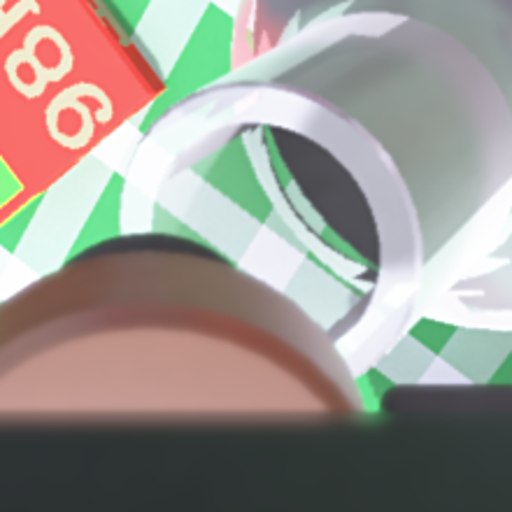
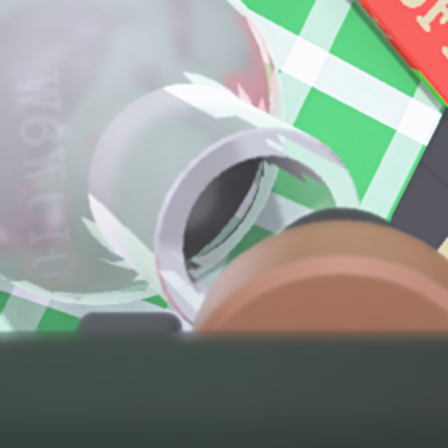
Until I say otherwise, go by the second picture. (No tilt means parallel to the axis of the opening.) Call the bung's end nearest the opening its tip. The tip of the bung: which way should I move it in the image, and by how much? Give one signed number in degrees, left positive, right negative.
27°
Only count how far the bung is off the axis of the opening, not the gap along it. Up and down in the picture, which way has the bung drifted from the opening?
Up
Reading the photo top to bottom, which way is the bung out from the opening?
Toward the top
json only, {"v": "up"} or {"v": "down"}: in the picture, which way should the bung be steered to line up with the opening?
{"v": "down"}
